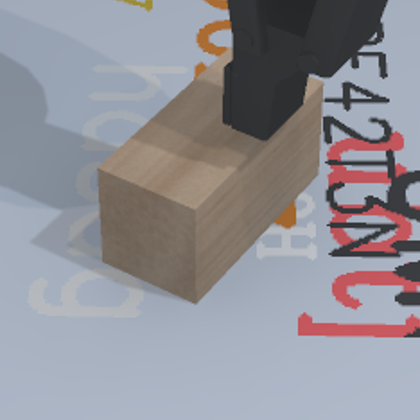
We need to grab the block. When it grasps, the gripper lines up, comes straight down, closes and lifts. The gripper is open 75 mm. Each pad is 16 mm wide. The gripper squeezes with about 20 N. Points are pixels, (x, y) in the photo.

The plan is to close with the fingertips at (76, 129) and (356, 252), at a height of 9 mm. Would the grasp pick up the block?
Yes
